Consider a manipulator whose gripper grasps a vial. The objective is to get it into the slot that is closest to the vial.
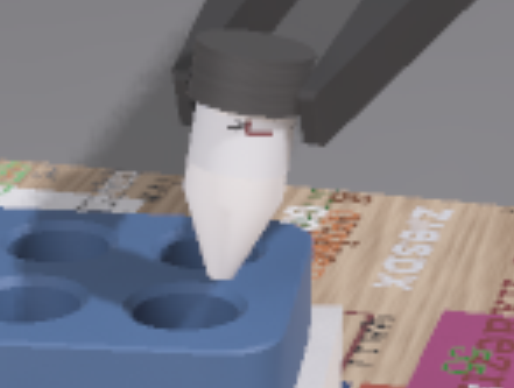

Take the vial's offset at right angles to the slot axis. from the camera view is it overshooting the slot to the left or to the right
to the right
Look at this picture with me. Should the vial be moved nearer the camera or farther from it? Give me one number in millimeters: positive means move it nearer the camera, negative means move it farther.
-3.6 mm
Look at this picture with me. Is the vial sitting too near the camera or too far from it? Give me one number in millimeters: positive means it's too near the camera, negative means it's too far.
+3.6 mm
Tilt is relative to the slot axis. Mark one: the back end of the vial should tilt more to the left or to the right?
left
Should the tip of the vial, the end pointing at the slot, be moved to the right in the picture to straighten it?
Yes
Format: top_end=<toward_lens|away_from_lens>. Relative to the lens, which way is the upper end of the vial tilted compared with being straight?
top_end=away_from_lens
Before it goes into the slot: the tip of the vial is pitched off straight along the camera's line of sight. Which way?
Toward the lens
